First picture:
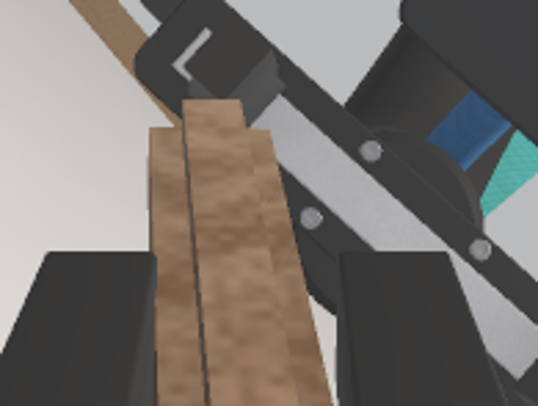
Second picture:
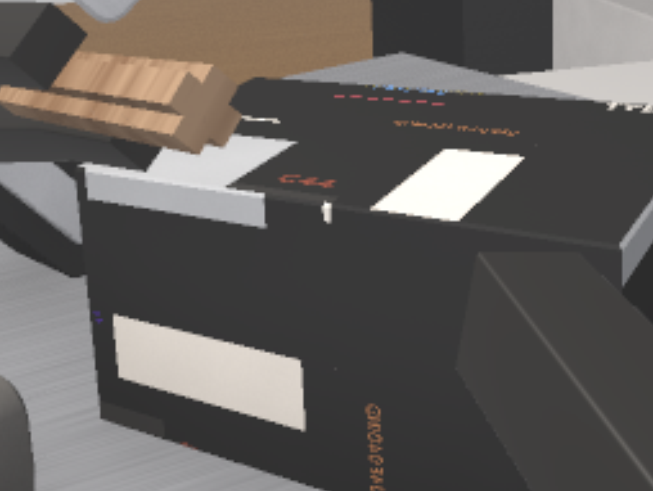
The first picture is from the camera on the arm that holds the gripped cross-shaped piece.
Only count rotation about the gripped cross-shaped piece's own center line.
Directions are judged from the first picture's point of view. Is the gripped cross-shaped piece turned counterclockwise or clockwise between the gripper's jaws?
clockwise
